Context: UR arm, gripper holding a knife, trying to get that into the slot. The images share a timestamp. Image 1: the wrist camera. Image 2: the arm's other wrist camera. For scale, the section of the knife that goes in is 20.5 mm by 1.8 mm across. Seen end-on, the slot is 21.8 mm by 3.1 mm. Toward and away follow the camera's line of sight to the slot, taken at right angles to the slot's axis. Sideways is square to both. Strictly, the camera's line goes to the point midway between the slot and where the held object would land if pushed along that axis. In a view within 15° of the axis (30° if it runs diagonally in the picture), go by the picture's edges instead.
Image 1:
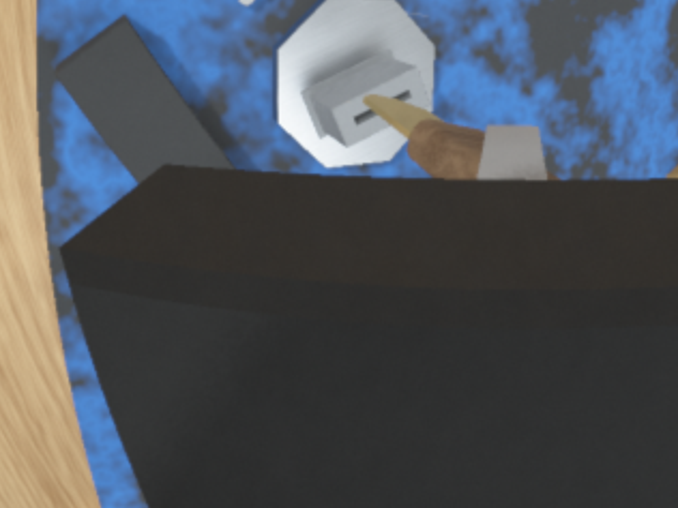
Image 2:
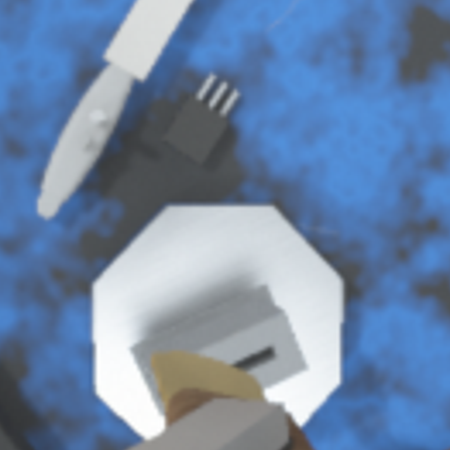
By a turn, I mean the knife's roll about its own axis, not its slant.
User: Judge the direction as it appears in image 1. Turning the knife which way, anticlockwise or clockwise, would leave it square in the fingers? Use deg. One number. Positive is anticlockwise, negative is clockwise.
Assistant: 20
